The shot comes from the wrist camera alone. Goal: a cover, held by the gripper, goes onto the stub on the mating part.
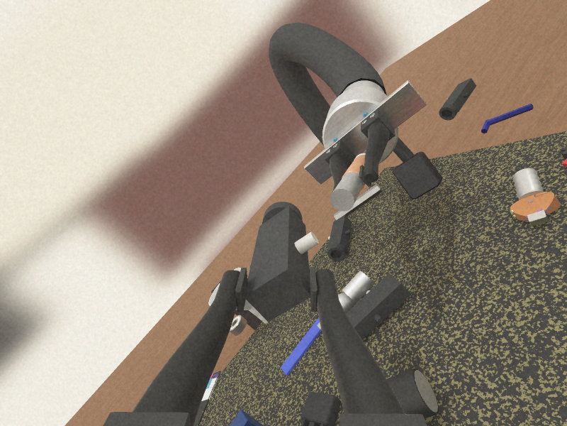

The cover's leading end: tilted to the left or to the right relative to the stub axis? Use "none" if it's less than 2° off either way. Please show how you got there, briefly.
Leading end at (282, 219)
50 mm back along its center line: (279, 266)
If it were straight, that would be at (240, 266)
The difference has a component of 36.7 px to the right
At about 2.02 px/mm, that's 36.7 / 2.02 = 18.2 mm
Its rear end leans asin(18.2 / 50) = 21° that way, so its leading end points to the left
Answer: Left

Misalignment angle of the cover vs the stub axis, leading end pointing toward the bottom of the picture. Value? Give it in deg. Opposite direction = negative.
4

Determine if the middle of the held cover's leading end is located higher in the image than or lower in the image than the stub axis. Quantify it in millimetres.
8.6 mm lower

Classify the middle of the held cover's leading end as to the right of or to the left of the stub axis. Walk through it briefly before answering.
Leading end at (282, 219), stub at (341, 200)
Gap along the axis ≈ 22.1 mm
Pushed straight on, it lands at (296, 204)
Its miss has a component of 45.9 px to the left
Scale that way ≈ 1.54 px/mm
Offset = 45.9 / 1.54 = 29.8 mm
Answer: Left
